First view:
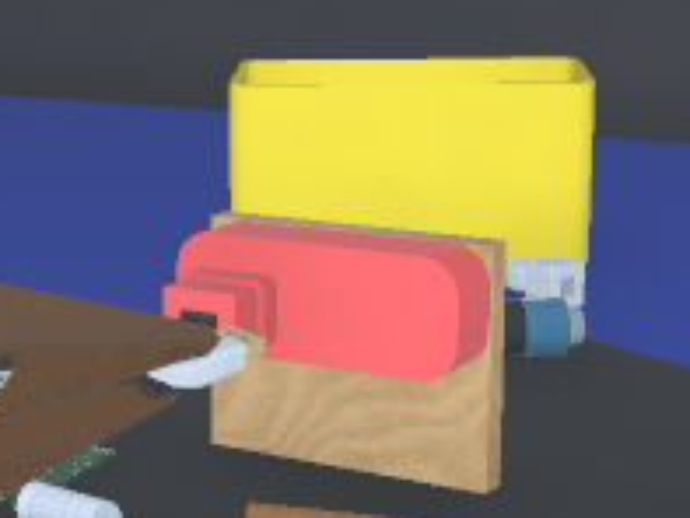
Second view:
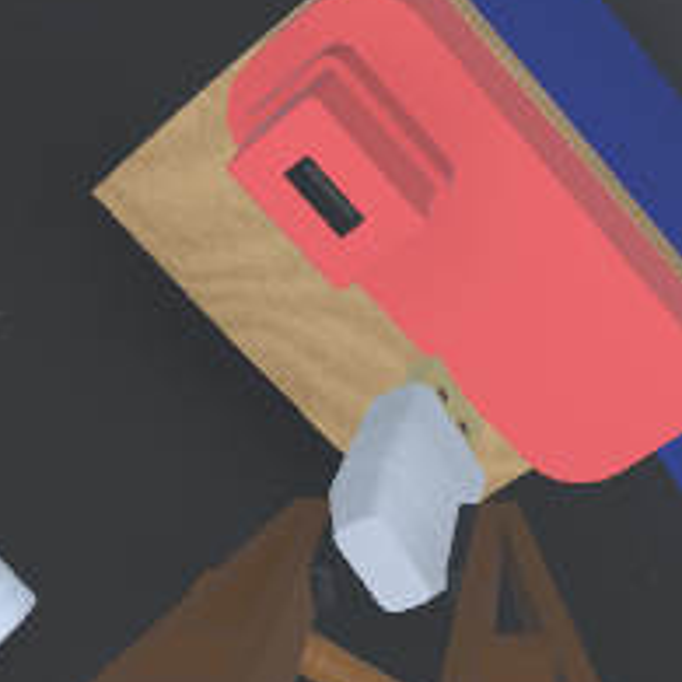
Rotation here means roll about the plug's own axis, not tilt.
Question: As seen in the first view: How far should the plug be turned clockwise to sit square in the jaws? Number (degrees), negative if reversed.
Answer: 27
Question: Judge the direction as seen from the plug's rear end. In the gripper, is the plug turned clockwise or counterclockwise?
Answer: Counterclockwise
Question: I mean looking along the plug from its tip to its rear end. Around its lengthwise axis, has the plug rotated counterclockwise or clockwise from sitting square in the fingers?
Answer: Clockwise
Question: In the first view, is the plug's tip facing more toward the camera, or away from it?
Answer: Away
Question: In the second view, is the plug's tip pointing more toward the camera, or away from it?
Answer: Away
